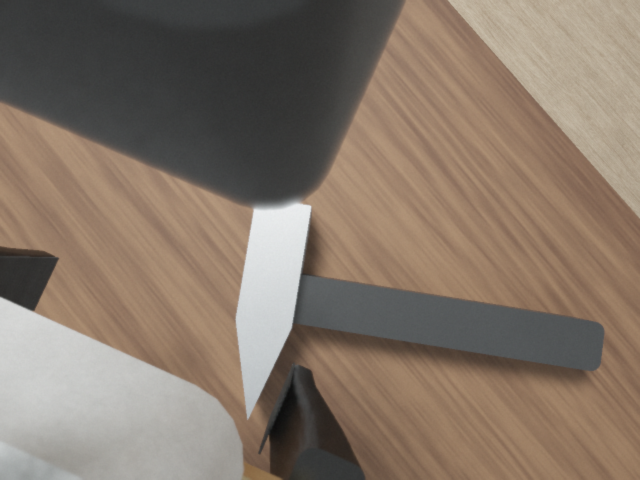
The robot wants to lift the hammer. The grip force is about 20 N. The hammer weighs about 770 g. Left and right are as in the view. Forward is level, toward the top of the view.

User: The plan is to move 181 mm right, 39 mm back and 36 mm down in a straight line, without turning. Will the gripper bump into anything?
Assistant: No
